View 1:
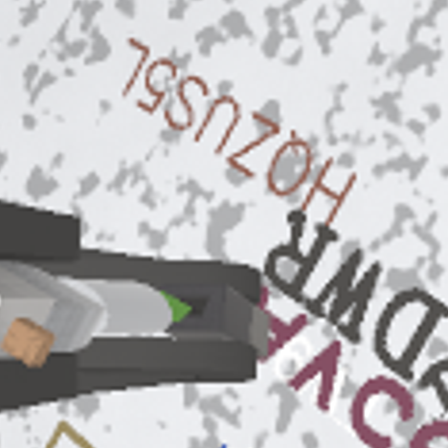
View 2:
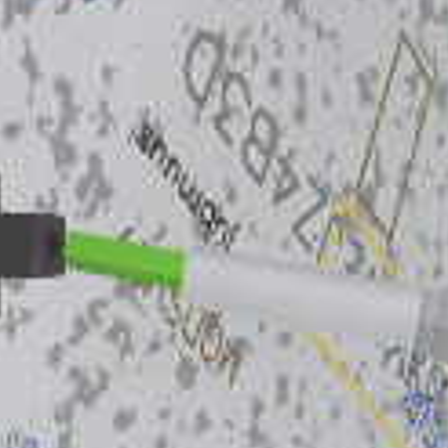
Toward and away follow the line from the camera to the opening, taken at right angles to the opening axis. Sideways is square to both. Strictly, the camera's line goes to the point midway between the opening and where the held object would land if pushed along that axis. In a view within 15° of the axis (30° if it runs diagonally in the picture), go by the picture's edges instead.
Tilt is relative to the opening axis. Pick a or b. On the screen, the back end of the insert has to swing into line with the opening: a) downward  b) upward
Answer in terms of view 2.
b

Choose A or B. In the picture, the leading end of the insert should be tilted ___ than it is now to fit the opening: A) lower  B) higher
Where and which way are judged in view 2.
A

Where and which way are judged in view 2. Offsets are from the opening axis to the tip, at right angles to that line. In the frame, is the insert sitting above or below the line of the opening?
Below

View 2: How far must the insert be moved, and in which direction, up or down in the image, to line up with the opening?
1 mm up

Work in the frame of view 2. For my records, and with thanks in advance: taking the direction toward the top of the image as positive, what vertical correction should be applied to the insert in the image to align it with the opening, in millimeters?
+1 mm

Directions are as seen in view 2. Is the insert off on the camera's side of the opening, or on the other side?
the camera's side

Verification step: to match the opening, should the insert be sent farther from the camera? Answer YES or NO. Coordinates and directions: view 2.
YES
